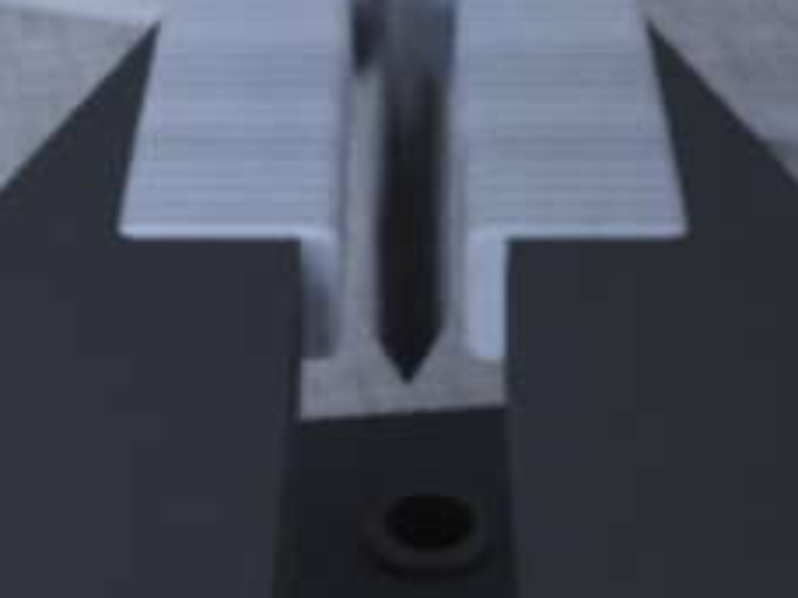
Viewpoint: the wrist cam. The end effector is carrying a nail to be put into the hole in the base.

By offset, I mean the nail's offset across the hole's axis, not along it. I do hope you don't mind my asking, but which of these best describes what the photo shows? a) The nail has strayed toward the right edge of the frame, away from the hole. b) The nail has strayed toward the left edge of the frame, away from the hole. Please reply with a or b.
b
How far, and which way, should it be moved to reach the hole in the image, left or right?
1.5 mm right
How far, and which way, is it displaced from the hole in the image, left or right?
1.5 mm left
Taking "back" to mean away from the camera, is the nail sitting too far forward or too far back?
too far back
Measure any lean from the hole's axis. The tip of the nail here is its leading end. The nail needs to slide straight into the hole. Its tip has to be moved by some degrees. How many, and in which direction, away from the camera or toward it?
26 degrees, toward the camera.
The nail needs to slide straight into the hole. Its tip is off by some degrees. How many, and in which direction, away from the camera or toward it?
26 degrees, away from the camera.
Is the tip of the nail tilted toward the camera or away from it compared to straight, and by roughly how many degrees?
Away from the camera, 26°
